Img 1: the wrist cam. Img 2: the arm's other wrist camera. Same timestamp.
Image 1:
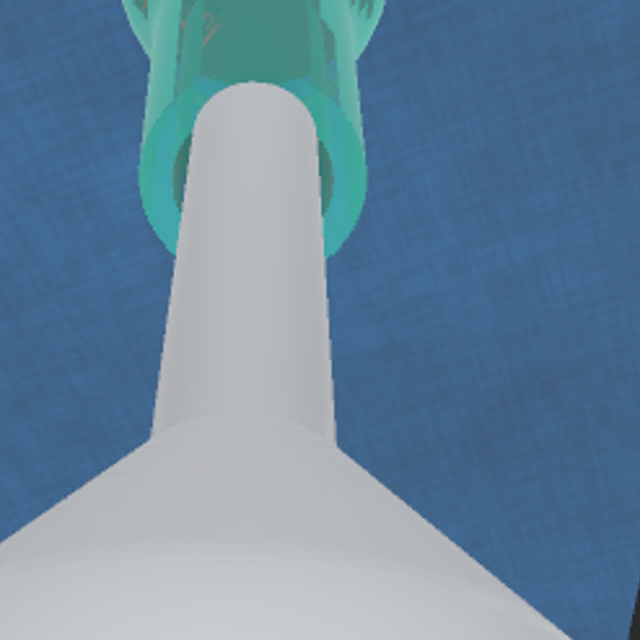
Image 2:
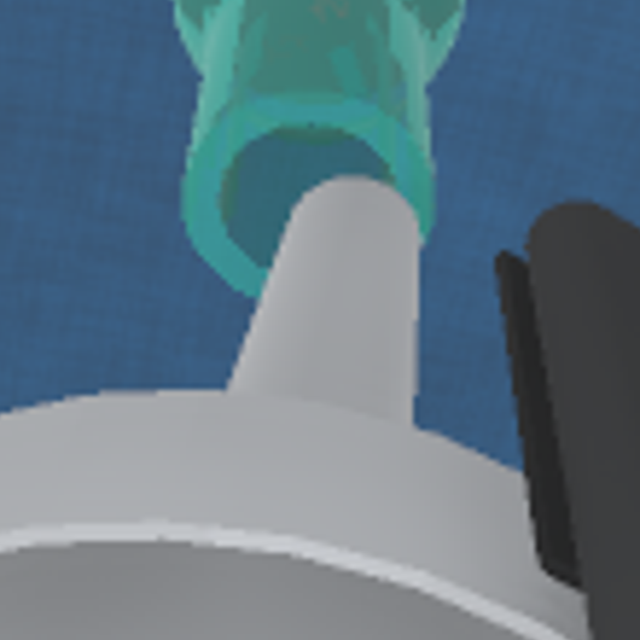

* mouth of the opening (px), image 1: (252, 183)
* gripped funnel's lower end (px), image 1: (254, 139)
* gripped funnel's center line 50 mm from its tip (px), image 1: (240, 526)
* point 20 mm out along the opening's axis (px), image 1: (252, 295)
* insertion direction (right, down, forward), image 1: [-0.01, -0.73, 0.69]
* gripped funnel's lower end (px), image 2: (354, 237)
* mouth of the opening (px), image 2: (308, 203)
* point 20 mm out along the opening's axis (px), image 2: (303, 320)
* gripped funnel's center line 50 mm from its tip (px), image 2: (291, 556)
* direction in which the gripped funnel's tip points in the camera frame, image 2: [0.08, -0.66, 0.75]
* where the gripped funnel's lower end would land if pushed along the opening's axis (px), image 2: (354, 231)
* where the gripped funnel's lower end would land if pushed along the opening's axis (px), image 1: (254, 134)
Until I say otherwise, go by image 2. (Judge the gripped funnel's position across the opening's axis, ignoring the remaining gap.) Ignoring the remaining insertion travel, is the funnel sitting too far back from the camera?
Yes.
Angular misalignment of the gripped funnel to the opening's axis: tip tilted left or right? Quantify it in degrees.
right, 5°
